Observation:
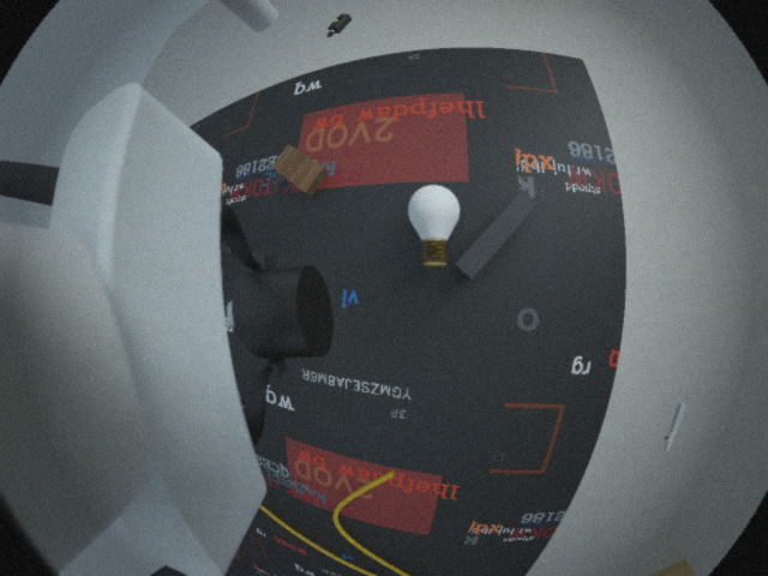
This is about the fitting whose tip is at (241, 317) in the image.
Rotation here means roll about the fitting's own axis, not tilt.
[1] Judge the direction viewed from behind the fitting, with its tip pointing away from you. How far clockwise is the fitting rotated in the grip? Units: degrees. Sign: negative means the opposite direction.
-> +17
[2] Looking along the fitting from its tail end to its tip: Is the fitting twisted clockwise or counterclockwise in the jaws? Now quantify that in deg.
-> 17° clockwise
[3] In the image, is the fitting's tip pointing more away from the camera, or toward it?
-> Away
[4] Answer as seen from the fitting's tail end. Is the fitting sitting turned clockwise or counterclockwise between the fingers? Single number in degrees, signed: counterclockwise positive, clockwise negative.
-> -17
